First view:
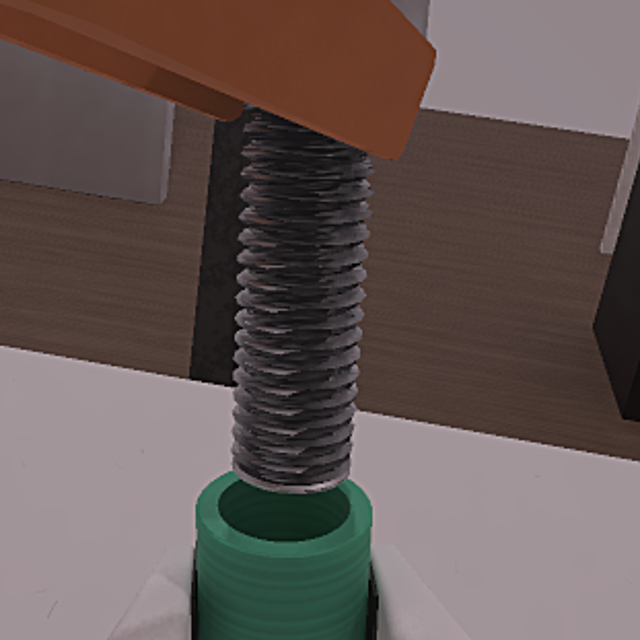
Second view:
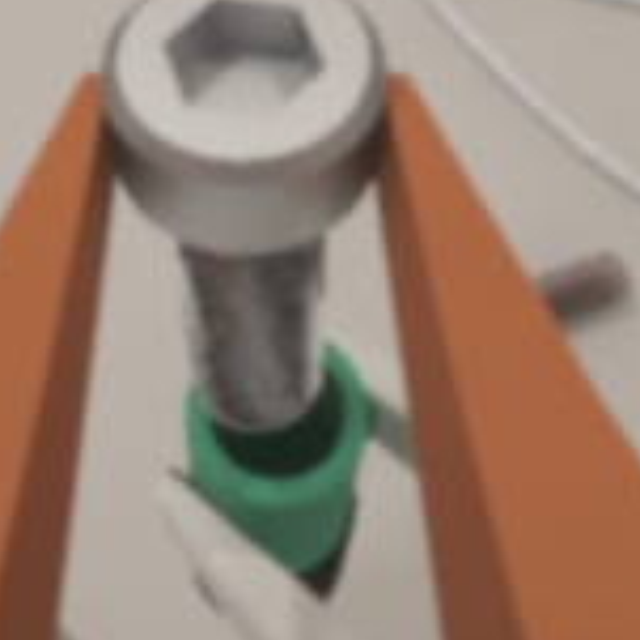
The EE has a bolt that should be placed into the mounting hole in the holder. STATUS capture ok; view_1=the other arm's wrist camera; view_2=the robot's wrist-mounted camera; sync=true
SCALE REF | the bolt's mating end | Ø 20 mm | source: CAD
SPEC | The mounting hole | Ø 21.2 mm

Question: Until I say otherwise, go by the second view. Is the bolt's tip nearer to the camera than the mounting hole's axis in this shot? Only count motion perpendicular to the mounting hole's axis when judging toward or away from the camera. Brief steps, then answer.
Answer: The second view: tip at (255, 373), mounting hole at (276, 410)
The first view: tip at (290, 469), mounting hole at (283, 504)
Let g be the gap along the axis, d the offset away from the second view's camera, and s the offset to the right in the second view
s ≈ -3.5 mm
In the second view it looks 5.1 mm out along the axis: 0.34 g + 0.94 d + 0.02 s = 5.1
In the first view it looks 5.7 mm out along the axis: 0.85 g + 0.35 d - 0.4 s = 5.7
Solving: g = 3.3 mm, d = 4.3 mm
=> no

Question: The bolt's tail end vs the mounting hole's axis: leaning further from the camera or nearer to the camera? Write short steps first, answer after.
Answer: If it were straight, the bolt would be seen about 21° from end-on
It's seen about 26° from end-on
Its tail end leans 26 - 21 = 5° further from the camera, so its tip points nearer to the camera
=> further

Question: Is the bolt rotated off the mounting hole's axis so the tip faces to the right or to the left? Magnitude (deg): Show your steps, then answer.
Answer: Tip at (255, 373)
50 mm back along its center line: (248, 189)
If it were straight, that would be at (260, 216)
The difference has a component of 13.9 px to the left
At about 8.25 px/mm, that's 13.9 / 8.25 = 1.7 mm
Its tail end leans asin(1.7 / 50) = 2° that way, so its tip points to the right
=> right, 2 degrees
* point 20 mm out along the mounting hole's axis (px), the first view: (285, 392)
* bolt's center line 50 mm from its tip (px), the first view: (308, 161)
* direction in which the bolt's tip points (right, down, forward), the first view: [-0.04, 0.94, 0.35]
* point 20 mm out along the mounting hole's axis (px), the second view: (280, 359)
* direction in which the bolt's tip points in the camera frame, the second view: [0.03, 0.63, 0.77]
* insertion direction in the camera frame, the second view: [0.00, 0.57, 0.82]
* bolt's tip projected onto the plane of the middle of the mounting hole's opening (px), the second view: (255, 381)
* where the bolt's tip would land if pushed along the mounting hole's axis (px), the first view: (290, 487)

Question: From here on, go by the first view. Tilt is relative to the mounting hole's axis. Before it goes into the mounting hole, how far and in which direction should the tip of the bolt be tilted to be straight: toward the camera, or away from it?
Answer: 4° away from the camera

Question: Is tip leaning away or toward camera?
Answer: toward
